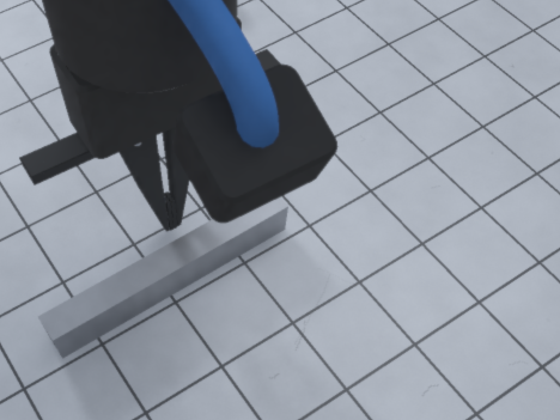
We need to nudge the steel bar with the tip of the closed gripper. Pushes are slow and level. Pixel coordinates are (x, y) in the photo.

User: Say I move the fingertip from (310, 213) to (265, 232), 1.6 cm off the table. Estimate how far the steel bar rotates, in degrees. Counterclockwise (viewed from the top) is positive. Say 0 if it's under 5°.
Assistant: 0
